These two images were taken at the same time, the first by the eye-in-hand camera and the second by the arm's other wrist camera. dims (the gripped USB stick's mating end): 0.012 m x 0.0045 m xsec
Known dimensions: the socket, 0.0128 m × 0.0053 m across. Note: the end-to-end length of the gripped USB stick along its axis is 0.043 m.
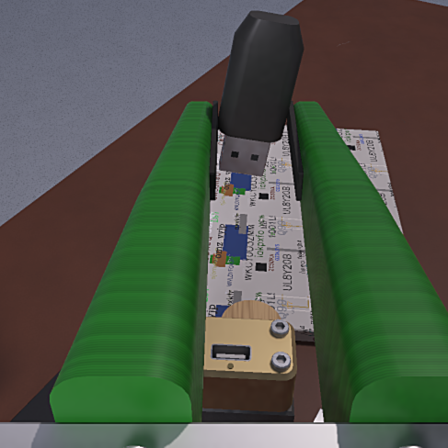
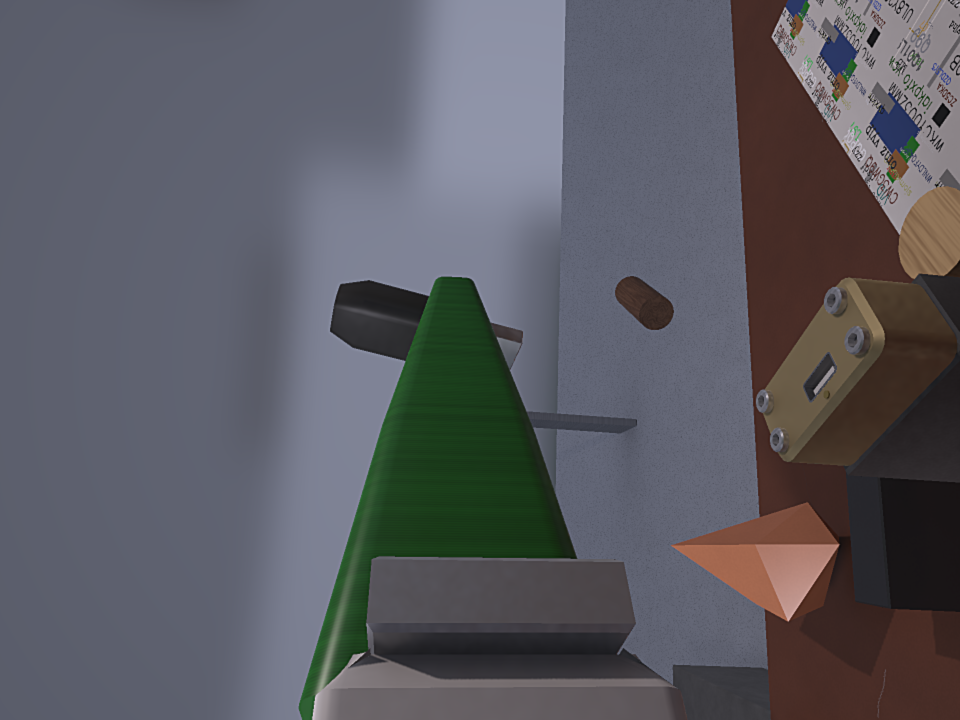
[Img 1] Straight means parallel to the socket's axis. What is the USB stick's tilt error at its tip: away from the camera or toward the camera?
The tip is off by 6° toward the camera.

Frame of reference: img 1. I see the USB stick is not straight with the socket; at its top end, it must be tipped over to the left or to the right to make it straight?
It must be tipped to the left.
